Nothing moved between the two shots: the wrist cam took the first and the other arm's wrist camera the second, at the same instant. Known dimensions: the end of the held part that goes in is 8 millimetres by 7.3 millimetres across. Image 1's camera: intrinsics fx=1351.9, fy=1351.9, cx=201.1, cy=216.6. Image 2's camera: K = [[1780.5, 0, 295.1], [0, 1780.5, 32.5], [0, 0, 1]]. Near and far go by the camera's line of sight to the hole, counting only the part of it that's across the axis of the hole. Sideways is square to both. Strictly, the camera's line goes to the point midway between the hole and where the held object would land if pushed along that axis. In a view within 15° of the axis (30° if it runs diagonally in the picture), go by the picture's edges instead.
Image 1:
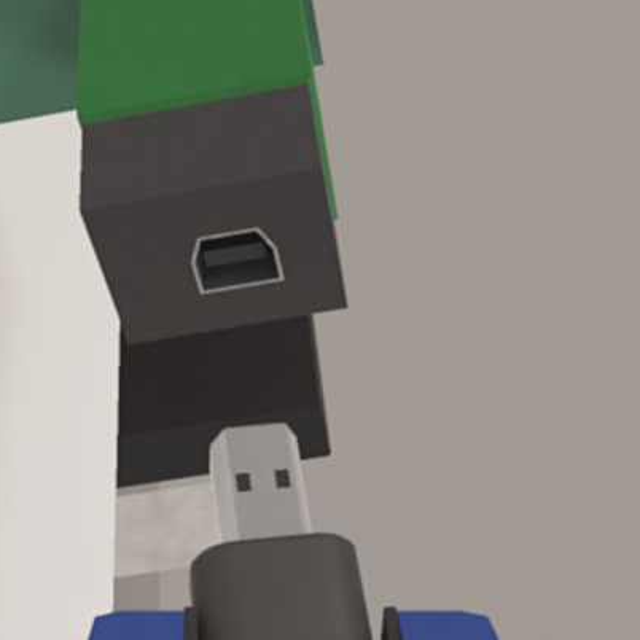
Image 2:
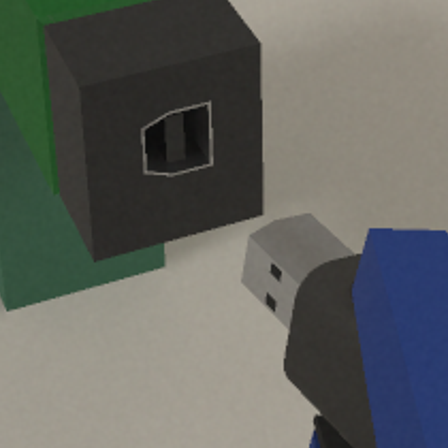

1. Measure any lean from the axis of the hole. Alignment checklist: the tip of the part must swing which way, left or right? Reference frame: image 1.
right
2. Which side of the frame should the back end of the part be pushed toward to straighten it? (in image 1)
Left
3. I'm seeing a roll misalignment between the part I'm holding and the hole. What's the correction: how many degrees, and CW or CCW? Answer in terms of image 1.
12° CCW
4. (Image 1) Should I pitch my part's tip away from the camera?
Yes.
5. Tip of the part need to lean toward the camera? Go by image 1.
No
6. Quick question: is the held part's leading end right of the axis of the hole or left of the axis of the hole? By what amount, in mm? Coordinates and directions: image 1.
0.2 mm right
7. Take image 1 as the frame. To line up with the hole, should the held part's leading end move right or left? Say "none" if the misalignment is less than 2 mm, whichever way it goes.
none
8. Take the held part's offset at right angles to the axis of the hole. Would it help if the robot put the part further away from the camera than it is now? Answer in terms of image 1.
No
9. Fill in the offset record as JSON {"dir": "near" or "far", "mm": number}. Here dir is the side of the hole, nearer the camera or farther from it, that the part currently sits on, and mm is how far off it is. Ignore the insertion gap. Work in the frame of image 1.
{"dir": "far", "mm": 2.6}
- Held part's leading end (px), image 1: (252, 442)
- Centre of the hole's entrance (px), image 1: (235, 260)
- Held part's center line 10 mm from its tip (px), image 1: (267, 542)
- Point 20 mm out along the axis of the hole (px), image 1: (247, 414)
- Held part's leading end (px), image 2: (273, 250)
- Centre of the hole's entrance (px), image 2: (177, 142)
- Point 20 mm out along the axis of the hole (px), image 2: (244, 249)
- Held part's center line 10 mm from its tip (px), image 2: (327, 303)
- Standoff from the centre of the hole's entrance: 21.3 mm
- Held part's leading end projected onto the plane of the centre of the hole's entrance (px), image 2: (199, 137)
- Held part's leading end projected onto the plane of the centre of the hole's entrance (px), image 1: (238, 277)
